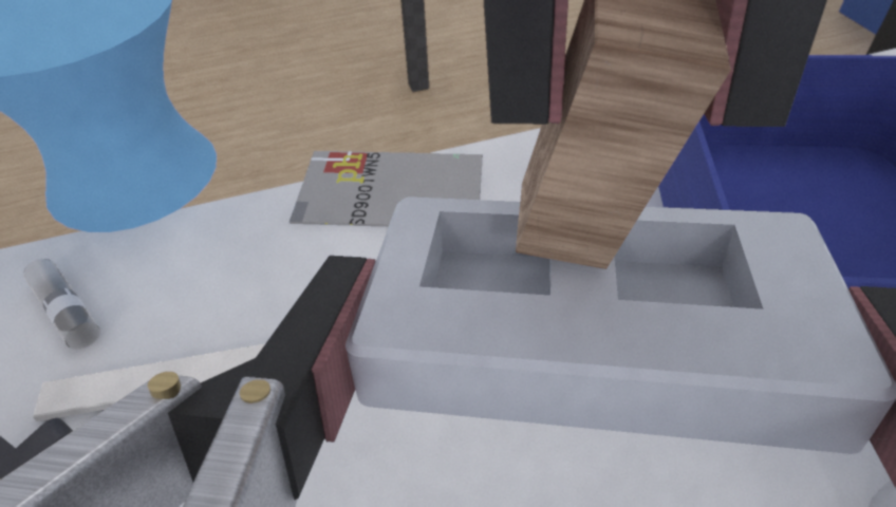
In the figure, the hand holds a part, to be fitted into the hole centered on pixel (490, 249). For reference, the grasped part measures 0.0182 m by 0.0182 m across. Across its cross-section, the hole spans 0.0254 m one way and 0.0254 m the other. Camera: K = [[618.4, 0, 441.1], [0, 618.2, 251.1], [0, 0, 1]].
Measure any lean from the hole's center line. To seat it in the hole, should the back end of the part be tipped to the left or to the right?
left
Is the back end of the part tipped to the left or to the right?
right
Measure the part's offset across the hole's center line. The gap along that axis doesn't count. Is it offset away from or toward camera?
Away
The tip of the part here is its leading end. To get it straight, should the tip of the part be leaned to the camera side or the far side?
Lean it 15° to the camera side.
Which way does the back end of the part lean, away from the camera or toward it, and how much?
Toward the camera, 15 degrees.
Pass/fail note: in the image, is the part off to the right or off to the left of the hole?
Off to the right
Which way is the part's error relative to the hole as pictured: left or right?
Right
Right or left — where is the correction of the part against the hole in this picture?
Left
